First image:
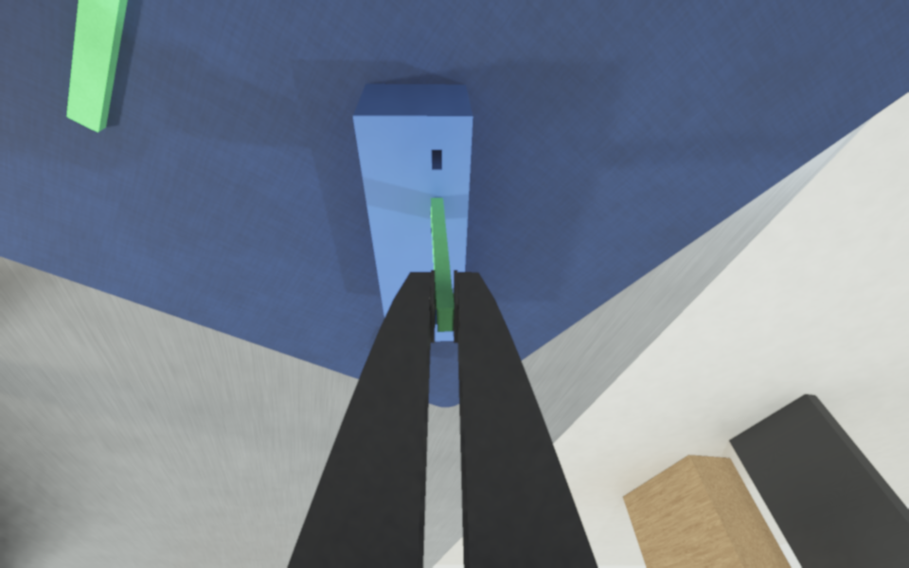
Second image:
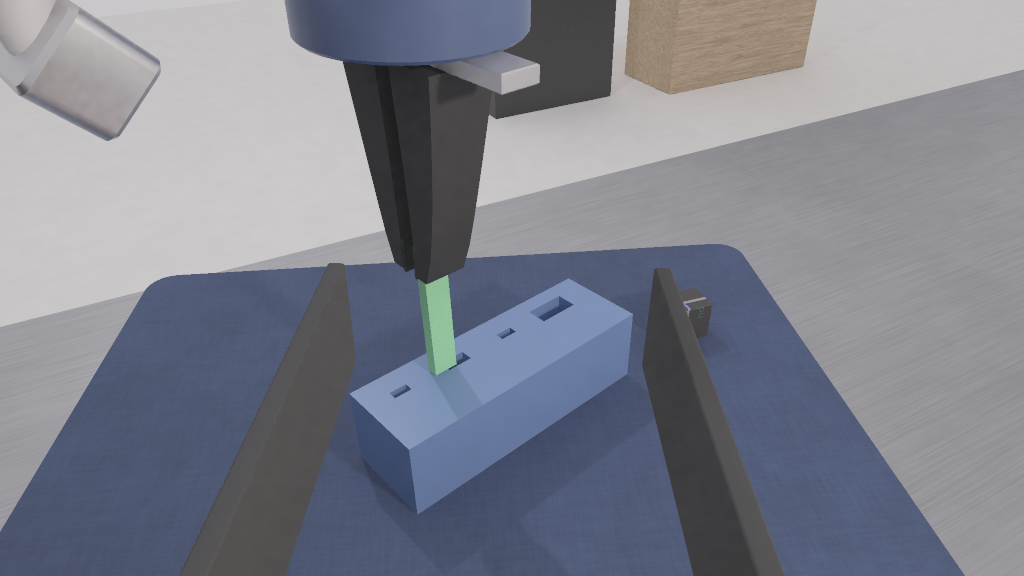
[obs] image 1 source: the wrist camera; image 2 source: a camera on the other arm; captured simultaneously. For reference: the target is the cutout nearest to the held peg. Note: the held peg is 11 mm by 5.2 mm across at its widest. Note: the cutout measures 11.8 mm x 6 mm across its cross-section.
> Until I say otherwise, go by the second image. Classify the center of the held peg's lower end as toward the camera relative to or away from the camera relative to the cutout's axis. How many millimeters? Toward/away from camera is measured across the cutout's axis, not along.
4.4 mm toward
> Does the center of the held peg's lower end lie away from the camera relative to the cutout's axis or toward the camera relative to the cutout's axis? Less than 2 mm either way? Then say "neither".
Toward
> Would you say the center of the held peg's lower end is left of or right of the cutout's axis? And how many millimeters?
5.9 mm left
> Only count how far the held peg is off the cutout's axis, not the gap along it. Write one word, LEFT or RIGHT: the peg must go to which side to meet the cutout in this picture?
RIGHT
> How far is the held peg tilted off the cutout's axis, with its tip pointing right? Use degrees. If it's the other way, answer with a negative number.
1
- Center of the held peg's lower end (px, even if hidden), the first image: (436, 208)
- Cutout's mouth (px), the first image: (437, 222)
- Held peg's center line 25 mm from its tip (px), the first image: (439, 244)
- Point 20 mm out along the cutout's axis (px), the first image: (438, 251)
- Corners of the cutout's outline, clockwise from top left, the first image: (430, 211), (444, 211), (444, 233), (431, 233)
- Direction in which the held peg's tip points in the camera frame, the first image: [-0.07, -0.68, 0.72]
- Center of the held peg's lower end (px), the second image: (442, 368)
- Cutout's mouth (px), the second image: (456, 360)
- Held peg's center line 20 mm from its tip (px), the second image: (438, 330)
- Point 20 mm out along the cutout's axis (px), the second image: (453, 323)
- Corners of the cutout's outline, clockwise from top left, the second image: (441, 363), (462, 351), (470, 358), (449, 370)
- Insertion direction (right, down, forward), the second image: [0.01, 0.83, 0.55]
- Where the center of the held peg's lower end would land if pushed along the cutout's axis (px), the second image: (442, 368)
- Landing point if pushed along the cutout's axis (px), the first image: (436, 208)
